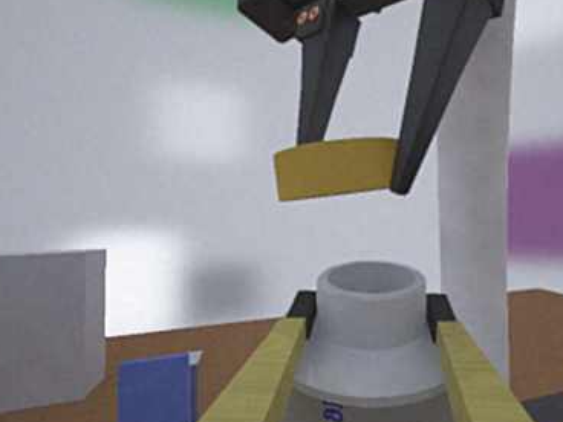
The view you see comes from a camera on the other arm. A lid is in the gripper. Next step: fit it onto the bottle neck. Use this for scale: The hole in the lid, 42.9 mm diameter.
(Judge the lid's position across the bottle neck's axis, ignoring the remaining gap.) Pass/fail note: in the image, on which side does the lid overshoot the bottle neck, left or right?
Left
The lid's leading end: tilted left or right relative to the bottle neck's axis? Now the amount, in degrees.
right, 6.9°
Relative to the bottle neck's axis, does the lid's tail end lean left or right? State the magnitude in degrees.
left, 6.9°
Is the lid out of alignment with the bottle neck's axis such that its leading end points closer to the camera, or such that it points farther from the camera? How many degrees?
closer, 6.4°
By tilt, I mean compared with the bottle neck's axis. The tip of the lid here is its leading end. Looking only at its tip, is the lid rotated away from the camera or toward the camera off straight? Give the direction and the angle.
Toward the camera, 6.4°
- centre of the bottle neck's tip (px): [371, 275]
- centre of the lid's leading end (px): [343, 194]
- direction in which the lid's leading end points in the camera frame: [0.13, 0.99, 0.01]
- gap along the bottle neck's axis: 31.9 mm
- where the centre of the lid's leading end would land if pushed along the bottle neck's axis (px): [344, 278]
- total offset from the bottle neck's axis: 10.6 mm
